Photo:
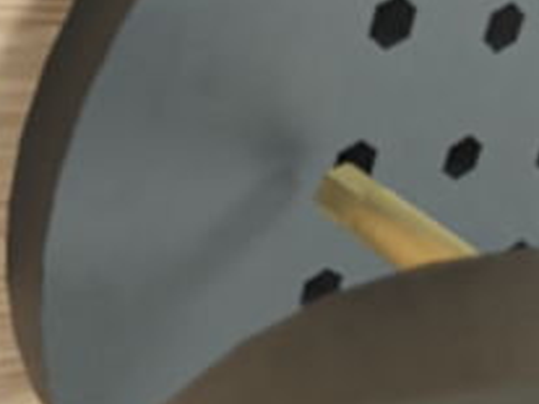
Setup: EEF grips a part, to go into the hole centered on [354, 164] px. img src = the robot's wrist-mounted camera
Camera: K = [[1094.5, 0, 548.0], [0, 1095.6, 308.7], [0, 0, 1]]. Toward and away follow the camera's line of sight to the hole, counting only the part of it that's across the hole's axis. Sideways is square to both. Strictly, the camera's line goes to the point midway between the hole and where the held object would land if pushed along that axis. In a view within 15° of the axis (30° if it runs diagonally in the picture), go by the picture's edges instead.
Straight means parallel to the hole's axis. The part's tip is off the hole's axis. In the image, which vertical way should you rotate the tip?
Up
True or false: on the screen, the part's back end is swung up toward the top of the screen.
True
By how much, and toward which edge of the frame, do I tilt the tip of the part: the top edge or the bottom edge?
5° toward the top edge
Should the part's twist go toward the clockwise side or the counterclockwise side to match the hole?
counterclockwise
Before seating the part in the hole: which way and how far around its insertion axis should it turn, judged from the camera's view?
counterclockwise 18°
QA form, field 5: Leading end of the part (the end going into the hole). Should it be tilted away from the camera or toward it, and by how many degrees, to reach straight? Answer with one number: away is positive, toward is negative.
6°
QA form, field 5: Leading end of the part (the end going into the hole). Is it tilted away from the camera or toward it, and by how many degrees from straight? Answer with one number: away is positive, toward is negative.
-6°
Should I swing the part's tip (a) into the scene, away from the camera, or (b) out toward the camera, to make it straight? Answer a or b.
a
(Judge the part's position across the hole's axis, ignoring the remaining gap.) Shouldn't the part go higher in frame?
Yes
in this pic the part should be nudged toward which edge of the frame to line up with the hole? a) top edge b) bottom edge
a
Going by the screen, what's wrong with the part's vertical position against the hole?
It's low
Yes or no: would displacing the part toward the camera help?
No
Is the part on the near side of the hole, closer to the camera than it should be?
Yes
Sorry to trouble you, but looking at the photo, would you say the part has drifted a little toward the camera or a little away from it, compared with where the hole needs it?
toward
